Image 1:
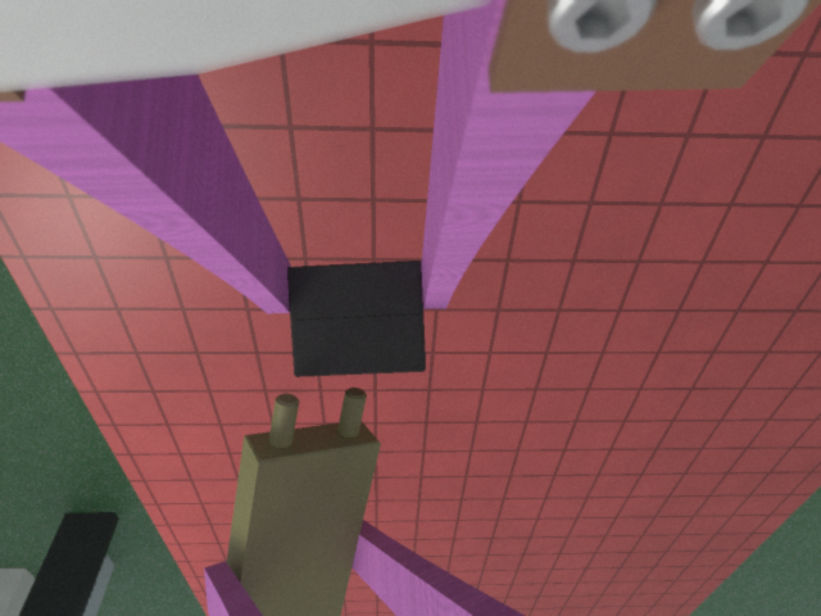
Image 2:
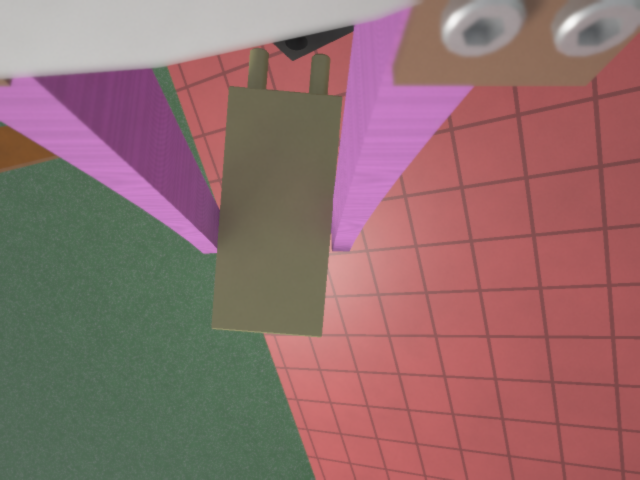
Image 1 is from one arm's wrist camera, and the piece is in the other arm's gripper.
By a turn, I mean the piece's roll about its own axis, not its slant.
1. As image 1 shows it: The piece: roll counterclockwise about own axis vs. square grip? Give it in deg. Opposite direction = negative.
-1
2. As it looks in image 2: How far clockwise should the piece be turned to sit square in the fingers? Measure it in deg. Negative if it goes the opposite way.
1
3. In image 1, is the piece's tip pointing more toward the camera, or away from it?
Toward
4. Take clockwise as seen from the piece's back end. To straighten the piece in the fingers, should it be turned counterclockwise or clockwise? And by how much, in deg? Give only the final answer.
Clockwise, 1 degree
